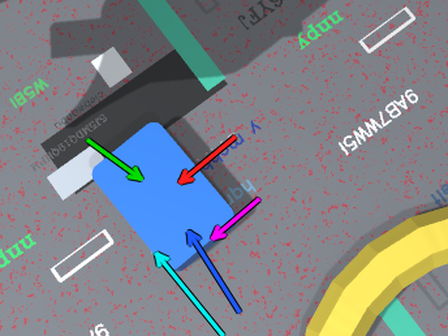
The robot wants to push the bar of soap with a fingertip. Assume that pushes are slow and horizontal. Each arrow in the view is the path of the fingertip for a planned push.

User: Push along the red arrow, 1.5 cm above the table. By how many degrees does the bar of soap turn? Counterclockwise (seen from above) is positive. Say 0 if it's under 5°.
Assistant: 0
